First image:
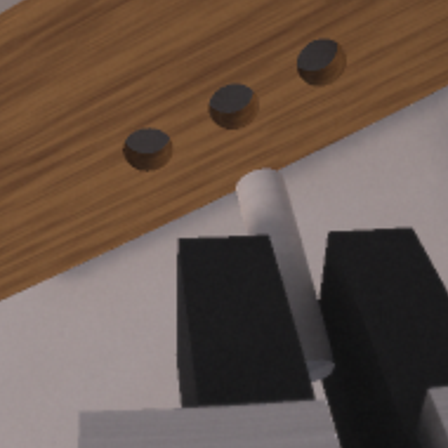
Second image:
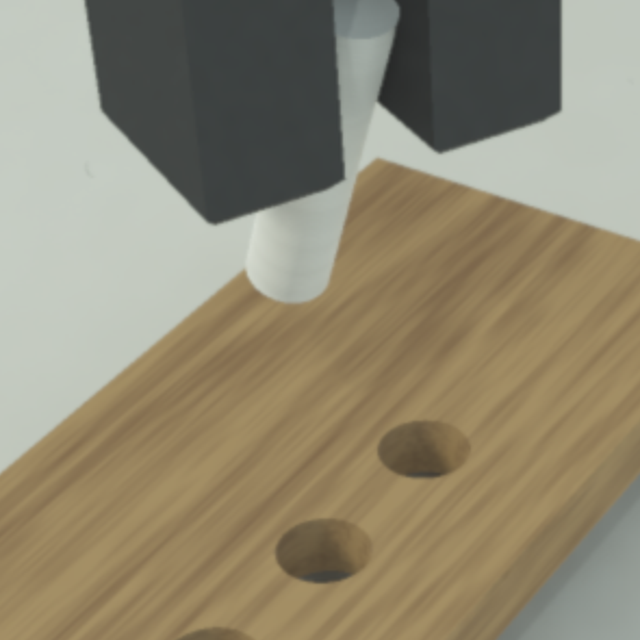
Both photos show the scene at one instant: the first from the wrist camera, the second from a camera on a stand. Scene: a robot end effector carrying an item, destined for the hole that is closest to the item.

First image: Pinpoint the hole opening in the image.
(234, 107)
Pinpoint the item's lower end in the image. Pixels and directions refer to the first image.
(260, 184)
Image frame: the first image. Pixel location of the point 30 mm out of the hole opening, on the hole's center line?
(260, 196)
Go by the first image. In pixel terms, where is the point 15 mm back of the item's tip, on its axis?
(281, 269)
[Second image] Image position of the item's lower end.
(287, 269)
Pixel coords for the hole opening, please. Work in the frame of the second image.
(323, 550)
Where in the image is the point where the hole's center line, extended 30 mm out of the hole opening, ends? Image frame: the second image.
(304, 292)
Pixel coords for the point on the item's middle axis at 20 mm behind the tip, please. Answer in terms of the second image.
(326, 107)
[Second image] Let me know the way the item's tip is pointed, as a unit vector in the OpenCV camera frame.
[-0.21, 0.52, 0.83]
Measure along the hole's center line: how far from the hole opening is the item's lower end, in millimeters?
30.9 mm
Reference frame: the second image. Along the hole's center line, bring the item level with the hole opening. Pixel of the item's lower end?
(308, 535)
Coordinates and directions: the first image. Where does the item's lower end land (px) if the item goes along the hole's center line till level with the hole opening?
(233, 94)
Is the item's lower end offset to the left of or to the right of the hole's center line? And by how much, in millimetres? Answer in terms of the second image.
Left, 1.3 mm
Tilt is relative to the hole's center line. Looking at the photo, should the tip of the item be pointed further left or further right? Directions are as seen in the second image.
It should be pointed further right.
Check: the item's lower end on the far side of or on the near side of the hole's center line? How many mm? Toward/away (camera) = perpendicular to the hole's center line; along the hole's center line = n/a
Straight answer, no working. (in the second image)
Far side, 2.3 mm
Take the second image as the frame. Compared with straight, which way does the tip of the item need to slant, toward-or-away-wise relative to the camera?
Toward the camera
